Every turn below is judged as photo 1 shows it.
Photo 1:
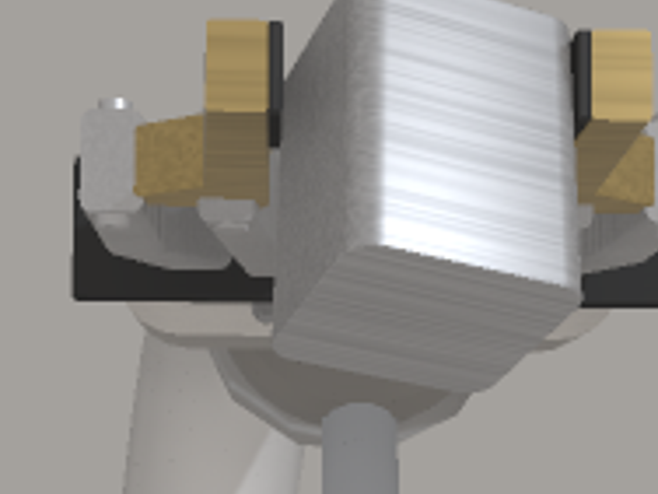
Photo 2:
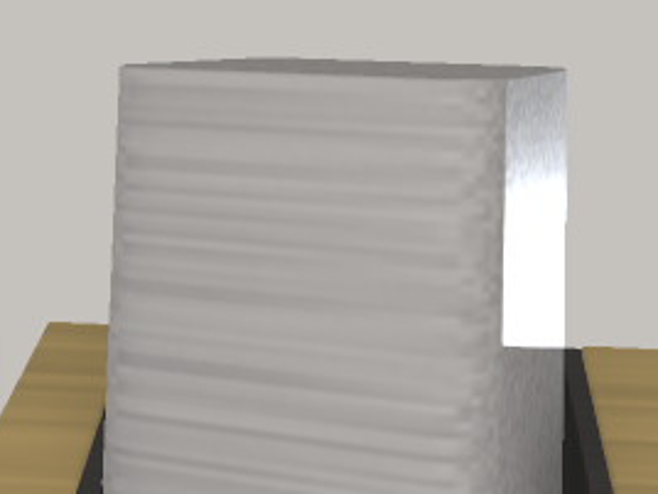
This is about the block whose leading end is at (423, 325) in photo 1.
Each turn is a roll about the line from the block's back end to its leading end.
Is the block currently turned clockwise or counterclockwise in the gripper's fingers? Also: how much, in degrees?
19 degrees clockwise

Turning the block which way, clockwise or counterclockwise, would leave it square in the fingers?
Counterclockwise

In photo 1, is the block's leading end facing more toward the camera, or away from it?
Toward
